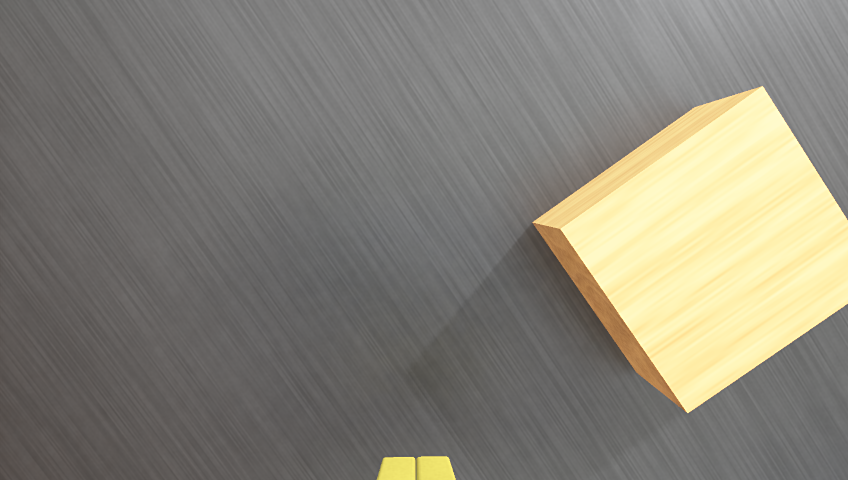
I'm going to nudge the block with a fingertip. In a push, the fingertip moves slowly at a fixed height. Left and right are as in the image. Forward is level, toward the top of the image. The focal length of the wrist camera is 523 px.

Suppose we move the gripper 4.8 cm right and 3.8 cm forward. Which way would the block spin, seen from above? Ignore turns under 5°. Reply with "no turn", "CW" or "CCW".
no turn

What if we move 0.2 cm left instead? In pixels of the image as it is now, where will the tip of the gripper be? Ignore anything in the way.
(405, 467)

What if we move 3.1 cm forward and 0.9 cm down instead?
(415, 315)
